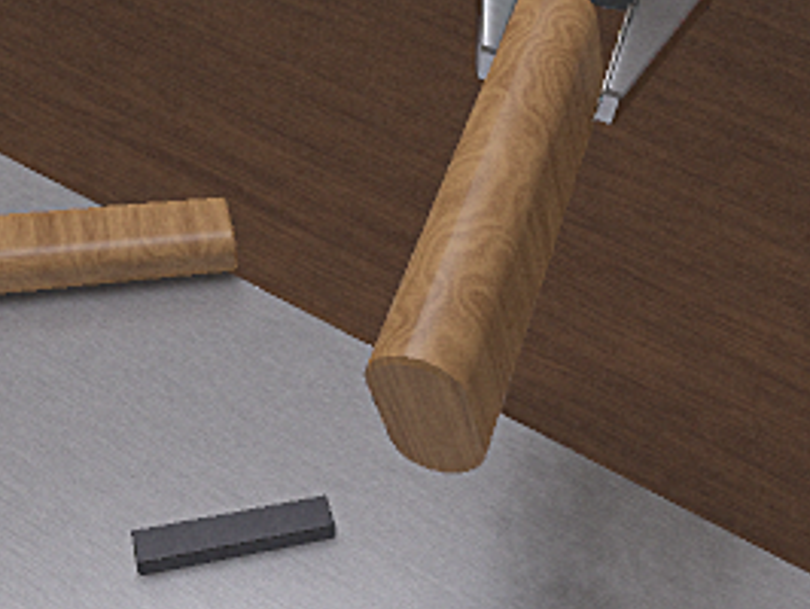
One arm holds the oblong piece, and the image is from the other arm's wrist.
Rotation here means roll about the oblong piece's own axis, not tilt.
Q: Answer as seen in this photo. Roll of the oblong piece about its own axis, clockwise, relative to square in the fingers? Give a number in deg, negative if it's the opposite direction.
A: -20.0

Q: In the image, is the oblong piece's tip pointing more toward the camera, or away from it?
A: toward
